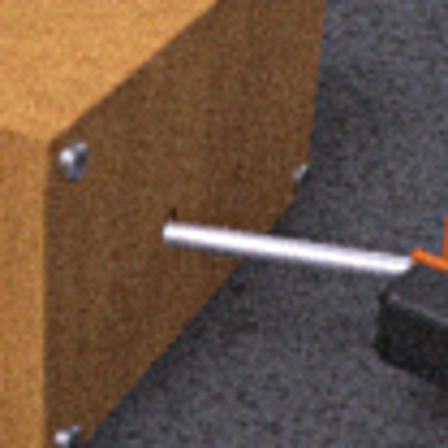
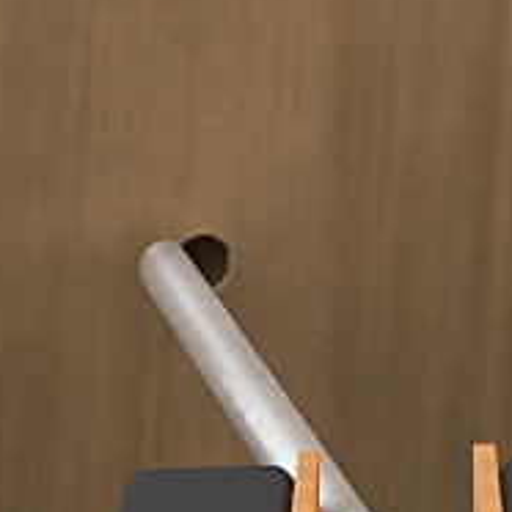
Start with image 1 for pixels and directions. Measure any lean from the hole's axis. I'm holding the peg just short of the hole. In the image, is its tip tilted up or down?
Down

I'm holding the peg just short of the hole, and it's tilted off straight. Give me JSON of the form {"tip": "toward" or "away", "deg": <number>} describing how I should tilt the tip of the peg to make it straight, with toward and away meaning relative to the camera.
{"tip": "away", "deg": 15}

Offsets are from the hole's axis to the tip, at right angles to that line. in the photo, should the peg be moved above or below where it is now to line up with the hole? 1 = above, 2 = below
1

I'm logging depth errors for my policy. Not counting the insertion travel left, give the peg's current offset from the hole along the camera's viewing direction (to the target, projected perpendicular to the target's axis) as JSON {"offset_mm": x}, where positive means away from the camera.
{"offset_mm": -3.1}

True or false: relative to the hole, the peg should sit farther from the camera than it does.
True
